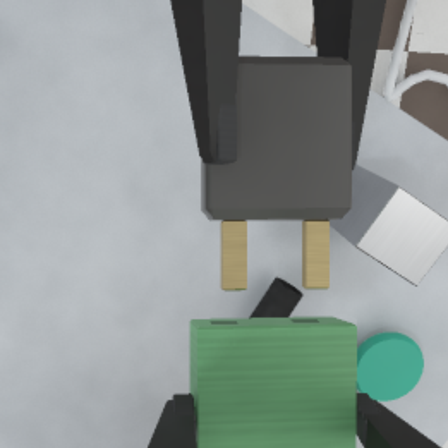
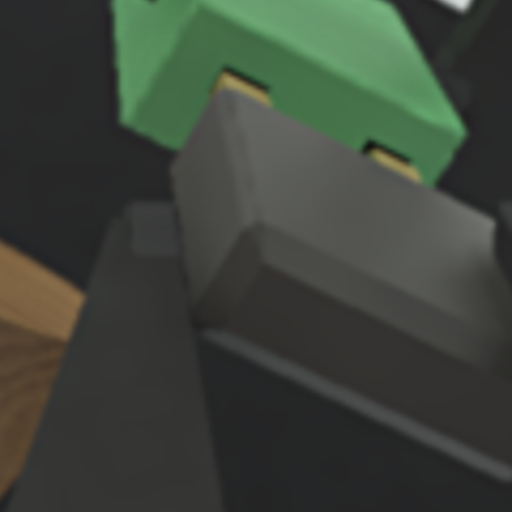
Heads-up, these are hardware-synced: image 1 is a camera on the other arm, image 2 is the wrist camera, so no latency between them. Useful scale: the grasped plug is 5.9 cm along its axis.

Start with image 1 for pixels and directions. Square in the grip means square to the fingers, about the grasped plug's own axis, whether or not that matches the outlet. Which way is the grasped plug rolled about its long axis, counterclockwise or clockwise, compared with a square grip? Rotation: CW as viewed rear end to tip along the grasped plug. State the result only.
Clockwise
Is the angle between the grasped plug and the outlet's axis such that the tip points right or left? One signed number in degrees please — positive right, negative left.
0
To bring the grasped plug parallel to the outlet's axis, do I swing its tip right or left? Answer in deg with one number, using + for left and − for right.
0
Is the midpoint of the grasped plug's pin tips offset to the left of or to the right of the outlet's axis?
Right
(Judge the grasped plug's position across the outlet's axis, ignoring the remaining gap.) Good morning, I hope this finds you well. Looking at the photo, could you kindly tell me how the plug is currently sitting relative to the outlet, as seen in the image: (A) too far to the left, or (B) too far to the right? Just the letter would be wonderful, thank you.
B
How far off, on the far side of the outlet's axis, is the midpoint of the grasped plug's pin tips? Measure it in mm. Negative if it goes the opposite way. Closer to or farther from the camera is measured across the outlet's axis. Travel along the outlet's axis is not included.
-1.5
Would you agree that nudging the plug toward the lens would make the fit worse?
Yes
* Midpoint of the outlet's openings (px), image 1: (264,321)
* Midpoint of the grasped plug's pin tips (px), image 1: (275,289)
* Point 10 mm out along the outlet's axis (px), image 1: (264,284)
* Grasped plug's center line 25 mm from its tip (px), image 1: (274,194)
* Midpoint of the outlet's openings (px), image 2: (310,127)
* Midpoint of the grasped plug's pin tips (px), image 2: (311,132)
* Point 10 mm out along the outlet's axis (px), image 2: (321,157)
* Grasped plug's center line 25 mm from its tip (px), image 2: (340,215)
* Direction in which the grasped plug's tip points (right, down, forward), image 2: [-0.03, -0.28, 0.96]
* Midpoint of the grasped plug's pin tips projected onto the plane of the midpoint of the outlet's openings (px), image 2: (302,107)
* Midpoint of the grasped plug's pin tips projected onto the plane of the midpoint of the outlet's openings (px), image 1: (275,322)
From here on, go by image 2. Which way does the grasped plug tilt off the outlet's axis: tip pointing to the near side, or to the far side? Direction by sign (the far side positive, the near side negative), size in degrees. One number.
0
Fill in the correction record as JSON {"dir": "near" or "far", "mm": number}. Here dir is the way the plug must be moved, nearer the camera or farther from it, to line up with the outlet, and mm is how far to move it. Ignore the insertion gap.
{"dir": "far", "mm": 3.1}
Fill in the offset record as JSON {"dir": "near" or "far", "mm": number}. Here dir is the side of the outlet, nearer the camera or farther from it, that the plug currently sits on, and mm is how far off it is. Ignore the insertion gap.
{"dir": "near", "mm": 3.1}
